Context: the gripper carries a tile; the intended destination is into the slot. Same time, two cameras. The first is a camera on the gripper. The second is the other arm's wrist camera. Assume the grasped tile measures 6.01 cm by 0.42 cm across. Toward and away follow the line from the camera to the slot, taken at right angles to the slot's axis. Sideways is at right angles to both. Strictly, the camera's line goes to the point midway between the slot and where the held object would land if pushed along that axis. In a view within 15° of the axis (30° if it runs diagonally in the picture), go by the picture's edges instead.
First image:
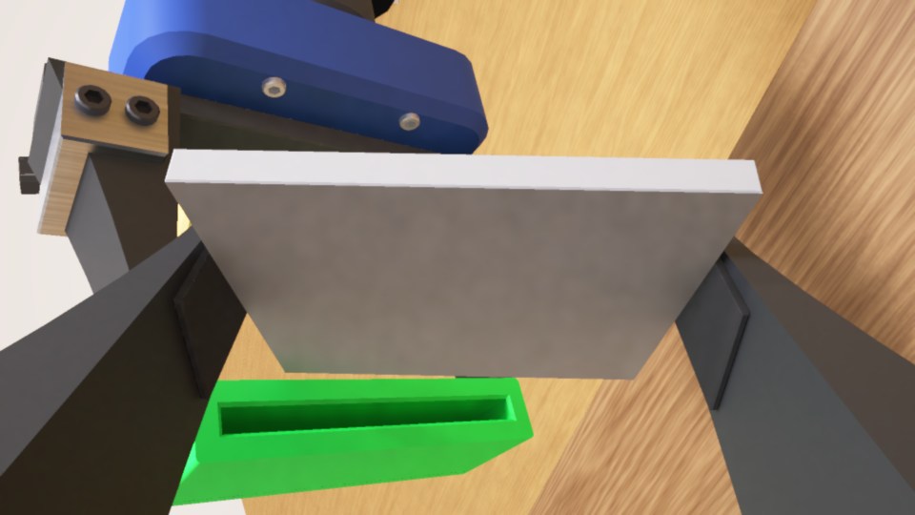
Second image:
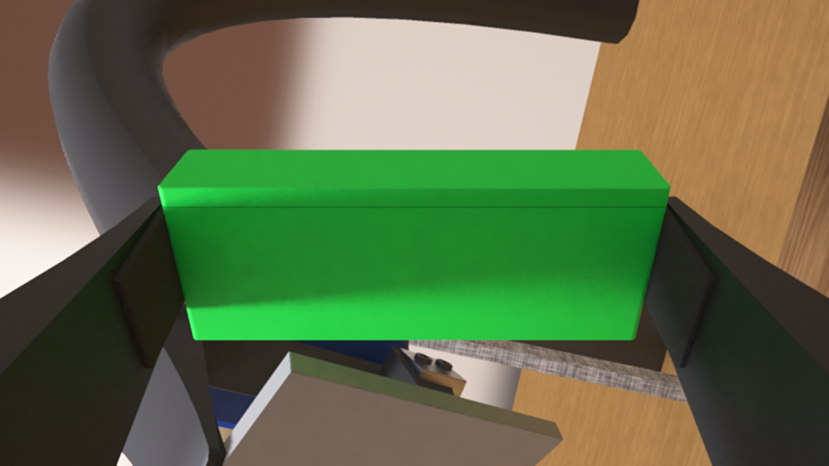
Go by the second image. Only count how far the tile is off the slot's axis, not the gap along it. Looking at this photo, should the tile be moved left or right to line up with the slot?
It should be moved left.
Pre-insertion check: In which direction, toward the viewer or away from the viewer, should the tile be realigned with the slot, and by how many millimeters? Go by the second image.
Away from the viewer, 1.6 mm
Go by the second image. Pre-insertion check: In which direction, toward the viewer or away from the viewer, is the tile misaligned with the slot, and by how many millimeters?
Toward the viewer, 1.6 mm
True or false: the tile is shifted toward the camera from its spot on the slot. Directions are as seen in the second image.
True
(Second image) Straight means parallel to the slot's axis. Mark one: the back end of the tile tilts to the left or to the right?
left
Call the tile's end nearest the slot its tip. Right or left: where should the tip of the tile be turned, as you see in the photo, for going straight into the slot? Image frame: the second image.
left
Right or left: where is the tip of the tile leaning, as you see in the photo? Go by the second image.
right
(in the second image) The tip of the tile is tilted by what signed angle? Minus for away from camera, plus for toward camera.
-2°
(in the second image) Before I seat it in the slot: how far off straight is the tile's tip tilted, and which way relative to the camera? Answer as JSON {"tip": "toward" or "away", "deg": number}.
{"tip": "away", "deg": 2}
